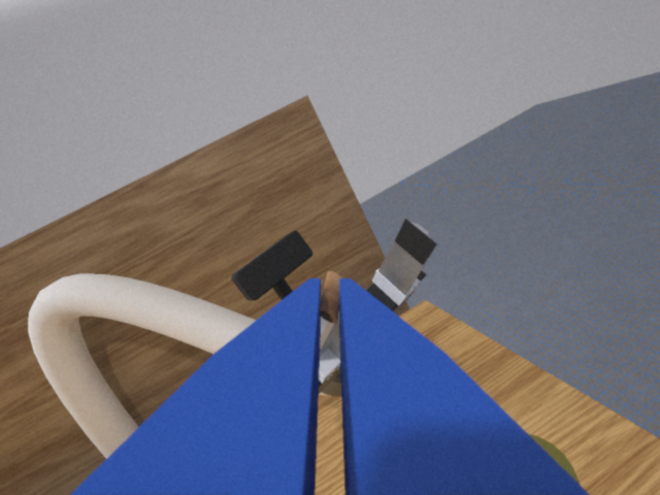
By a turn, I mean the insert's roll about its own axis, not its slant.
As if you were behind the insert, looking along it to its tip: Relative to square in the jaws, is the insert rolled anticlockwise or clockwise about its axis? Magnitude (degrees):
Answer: 32.0 degrees clockwise

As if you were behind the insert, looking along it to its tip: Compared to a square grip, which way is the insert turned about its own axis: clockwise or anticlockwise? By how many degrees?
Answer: 32.0 degrees clockwise

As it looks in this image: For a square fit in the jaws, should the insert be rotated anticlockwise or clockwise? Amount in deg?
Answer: 32.0 degrees anticlockwise

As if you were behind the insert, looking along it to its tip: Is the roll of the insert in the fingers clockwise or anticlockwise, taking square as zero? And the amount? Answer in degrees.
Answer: 32.0 degrees clockwise
